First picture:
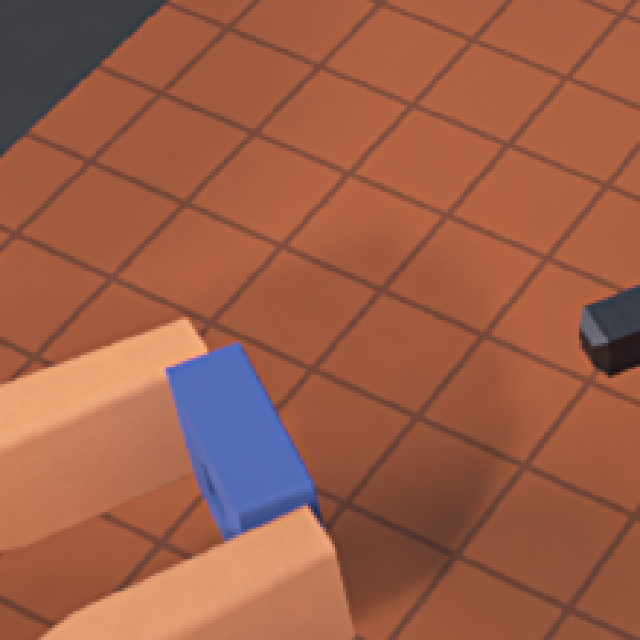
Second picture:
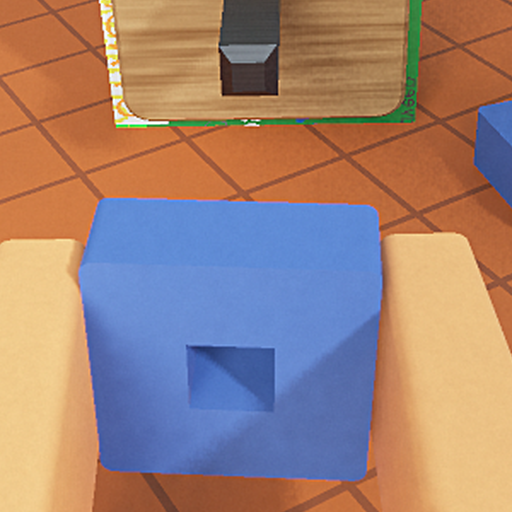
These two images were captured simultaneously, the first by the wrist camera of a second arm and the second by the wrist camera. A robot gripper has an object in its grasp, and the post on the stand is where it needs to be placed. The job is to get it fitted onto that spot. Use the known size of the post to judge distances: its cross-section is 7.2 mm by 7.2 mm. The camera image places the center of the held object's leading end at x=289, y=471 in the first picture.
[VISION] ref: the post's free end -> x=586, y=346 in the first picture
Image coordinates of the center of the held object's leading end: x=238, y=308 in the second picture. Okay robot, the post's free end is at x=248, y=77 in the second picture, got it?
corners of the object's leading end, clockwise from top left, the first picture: x=238, y=337, x=315, y=484, x=339, y=600, x=267, y=460
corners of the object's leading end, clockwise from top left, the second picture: x=96, y=195, x=379, y=203, x=363, y=408, x=116, y=398
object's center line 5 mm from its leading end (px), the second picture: x=234, y=343
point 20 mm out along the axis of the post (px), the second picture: x=242, y=167
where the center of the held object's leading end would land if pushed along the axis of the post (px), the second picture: x=251, y=84
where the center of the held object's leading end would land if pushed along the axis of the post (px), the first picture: x=587, y=353
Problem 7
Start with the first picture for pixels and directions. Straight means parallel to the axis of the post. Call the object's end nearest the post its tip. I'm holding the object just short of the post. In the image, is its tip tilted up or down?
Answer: Down
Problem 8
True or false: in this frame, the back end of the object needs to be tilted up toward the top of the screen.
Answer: False
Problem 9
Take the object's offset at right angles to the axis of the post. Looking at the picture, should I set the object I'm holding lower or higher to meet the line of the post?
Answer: higher
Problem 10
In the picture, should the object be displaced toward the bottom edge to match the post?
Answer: No
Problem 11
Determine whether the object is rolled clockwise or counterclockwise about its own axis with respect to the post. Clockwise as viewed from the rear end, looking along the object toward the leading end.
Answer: clockwise
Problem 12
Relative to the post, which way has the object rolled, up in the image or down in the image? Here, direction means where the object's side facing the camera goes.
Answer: down
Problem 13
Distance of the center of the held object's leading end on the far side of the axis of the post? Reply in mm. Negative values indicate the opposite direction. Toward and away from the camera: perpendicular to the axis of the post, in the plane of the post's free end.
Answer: 0.5
